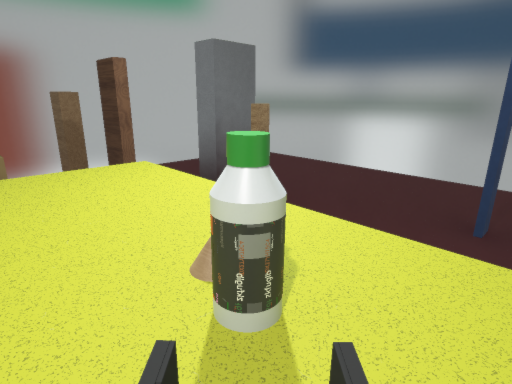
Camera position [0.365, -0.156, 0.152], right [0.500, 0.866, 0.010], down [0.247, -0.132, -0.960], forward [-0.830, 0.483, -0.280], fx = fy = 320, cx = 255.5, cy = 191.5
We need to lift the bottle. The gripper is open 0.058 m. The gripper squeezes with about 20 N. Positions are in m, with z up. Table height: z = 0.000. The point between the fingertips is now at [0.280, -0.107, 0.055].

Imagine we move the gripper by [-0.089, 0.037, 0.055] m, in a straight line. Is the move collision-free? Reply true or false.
true
